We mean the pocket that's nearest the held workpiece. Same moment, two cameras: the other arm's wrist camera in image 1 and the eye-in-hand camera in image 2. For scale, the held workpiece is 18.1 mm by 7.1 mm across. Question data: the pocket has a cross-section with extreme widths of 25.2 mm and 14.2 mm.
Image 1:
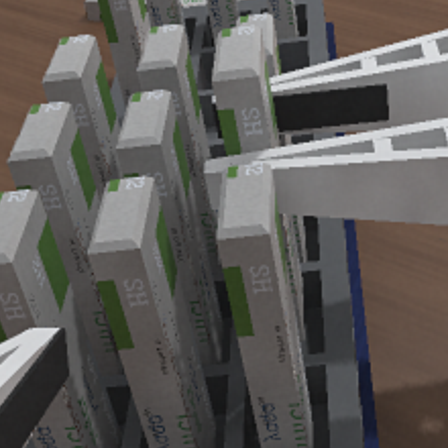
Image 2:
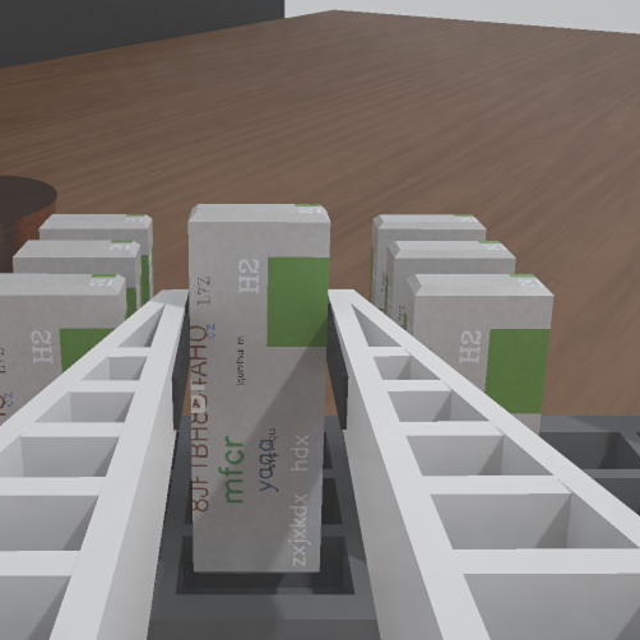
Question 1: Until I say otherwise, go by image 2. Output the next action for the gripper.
It's lined up and straight, so slide it straight in.
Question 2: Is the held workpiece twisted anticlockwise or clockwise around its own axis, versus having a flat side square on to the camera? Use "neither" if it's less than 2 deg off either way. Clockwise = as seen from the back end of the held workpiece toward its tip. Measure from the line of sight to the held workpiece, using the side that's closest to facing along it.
neither
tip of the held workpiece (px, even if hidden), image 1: [285, 316]
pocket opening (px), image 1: [285, 313]
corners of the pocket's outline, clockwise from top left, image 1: [249, 277], [320, 269], [325, 352], [246, 361]
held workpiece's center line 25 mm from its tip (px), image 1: [264, 204]
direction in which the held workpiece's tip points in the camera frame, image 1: [0.12, 0.78, 0.62]
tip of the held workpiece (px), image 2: [256, 562]
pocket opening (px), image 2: [264, 563]
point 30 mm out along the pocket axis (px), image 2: [265, 377]
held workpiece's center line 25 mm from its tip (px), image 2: [257, 408]
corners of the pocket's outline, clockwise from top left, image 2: [182, 536], [344, 535], [355, 594], [175, 594]
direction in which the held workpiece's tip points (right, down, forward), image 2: [-0.01, 0.96, 0.29]
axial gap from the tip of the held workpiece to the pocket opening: 0 mm
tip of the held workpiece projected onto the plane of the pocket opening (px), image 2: [256, 563]
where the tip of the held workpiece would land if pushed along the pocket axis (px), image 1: [285, 317]
